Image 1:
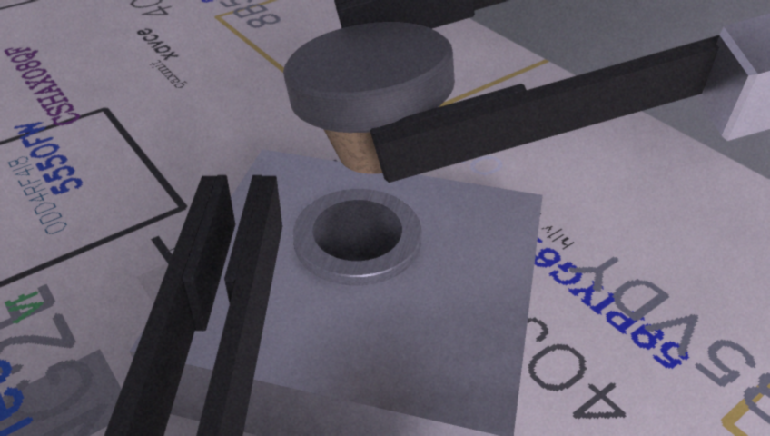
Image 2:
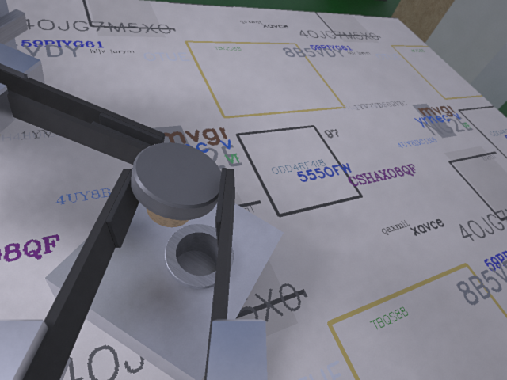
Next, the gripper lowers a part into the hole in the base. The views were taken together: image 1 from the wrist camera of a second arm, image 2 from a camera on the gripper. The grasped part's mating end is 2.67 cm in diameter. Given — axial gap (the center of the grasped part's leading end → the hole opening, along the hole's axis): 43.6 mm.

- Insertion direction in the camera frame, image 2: [-0.26, 0.60, 0.76]
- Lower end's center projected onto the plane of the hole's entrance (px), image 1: [380, 274]
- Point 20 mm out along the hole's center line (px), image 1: [356, 177]
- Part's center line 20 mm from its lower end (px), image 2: [178, 179]
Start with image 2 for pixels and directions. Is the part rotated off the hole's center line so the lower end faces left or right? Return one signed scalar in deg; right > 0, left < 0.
-6
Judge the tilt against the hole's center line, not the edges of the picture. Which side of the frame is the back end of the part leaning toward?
Right
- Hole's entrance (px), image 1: [357, 228]
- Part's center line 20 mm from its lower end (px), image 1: [369, 73]
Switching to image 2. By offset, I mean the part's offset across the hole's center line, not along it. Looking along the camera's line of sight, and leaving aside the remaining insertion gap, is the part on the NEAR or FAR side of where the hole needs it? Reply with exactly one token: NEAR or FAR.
NEAR
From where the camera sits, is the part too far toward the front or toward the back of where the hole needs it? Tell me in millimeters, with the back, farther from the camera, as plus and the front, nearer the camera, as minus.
-3.7 mm
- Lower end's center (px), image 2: [169, 209]
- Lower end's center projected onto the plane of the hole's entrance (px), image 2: [163, 252]
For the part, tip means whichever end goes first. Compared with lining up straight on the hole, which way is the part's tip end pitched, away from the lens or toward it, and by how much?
Toward the lens, 7°
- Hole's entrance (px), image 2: [200, 253]
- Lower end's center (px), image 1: [381, 150]
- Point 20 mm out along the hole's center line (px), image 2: [205, 235]
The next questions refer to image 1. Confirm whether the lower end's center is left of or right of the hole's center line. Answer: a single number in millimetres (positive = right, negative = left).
6.6
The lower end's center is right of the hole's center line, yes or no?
Yes
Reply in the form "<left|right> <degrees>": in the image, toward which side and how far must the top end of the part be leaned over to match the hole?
right 8
